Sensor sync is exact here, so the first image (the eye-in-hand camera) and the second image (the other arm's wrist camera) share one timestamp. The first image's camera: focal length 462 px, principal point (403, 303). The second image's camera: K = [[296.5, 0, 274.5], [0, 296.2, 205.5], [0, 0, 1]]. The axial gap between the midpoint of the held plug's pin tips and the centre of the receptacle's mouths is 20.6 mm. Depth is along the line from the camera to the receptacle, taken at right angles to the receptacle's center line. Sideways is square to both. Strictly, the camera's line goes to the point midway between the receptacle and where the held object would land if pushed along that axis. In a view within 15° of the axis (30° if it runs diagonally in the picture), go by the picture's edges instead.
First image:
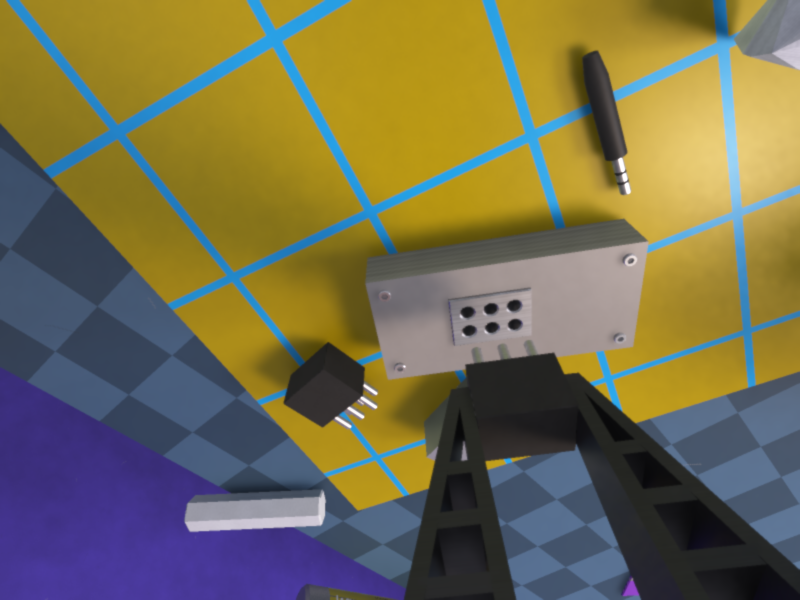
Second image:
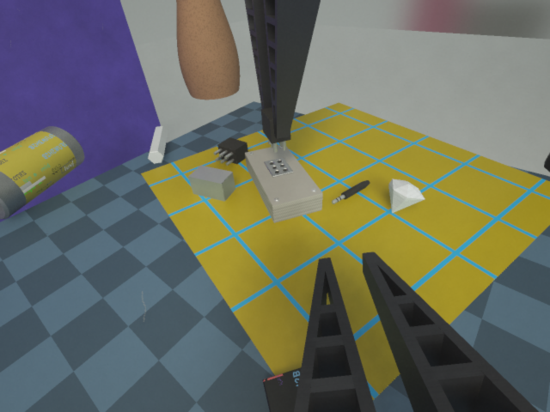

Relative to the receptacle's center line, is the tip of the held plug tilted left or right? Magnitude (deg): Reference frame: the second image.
Left, 0.1°
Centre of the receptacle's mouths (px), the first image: (491, 319)
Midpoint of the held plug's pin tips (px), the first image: (502, 357)
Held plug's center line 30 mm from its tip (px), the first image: (526, 432)
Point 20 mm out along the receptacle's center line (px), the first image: (503, 356)
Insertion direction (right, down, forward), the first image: [-0.02, -0.55, 0.84]
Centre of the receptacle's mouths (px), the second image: (278, 166)
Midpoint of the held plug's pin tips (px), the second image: (277, 146)
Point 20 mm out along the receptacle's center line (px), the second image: (277, 147)
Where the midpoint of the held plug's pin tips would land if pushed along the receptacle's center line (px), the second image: (278, 166)
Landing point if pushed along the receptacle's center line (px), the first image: (490, 319)
